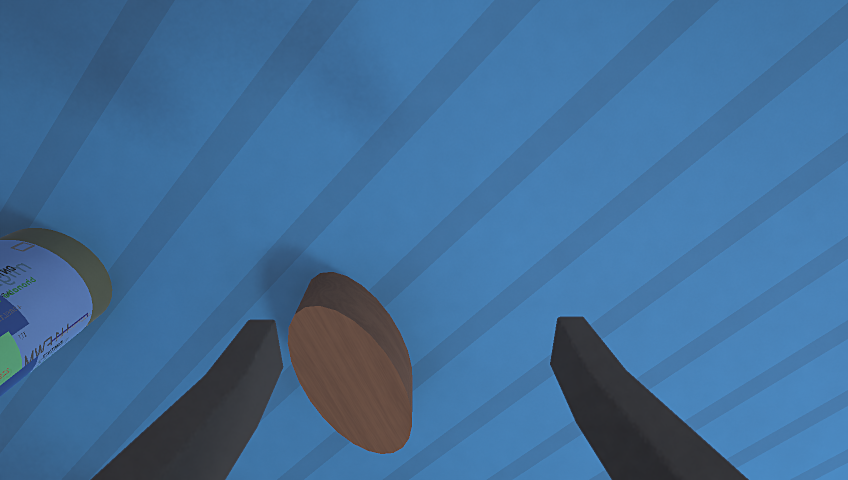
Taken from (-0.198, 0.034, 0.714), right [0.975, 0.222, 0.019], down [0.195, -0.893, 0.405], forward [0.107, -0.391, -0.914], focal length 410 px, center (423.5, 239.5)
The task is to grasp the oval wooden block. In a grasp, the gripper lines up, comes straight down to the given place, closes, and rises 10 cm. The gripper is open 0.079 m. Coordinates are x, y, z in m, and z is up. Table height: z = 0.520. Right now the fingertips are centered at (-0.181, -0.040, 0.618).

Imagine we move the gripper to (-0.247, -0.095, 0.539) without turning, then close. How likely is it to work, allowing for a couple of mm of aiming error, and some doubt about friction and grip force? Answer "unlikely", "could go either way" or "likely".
unlikely

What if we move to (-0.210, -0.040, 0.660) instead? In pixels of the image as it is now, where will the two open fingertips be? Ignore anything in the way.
(57, 463) and (480, 456)

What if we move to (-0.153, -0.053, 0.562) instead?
(381, 298) and (563, 296)

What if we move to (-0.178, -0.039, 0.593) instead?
(311, 298) and (540, 296)

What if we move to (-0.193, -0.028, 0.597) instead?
(263, 266) and (510, 265)
